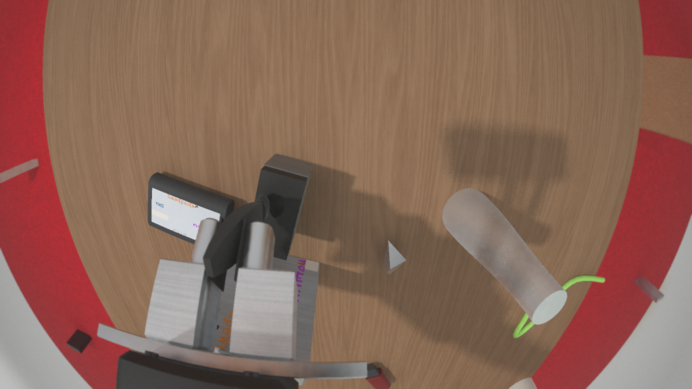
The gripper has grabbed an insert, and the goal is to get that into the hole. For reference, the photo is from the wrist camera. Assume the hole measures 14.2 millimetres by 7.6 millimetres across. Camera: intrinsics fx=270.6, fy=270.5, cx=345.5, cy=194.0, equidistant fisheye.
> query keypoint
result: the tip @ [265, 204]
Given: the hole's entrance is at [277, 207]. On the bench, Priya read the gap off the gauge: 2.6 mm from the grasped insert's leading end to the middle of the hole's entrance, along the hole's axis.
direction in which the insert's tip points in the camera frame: [0.08, -0.33, 0.94]
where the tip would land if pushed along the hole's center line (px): [266, 202]

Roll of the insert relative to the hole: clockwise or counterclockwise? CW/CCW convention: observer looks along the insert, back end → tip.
counterclockwise

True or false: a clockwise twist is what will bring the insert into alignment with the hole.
True

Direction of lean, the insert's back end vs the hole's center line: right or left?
left

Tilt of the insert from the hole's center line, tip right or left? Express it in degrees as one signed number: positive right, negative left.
6

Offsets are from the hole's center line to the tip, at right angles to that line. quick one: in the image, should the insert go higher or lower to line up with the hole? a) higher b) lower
b

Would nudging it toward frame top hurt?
Yes

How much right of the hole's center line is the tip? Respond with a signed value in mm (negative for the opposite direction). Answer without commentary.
-6

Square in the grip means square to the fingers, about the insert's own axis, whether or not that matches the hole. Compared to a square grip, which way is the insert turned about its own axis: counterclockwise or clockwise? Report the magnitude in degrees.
0°
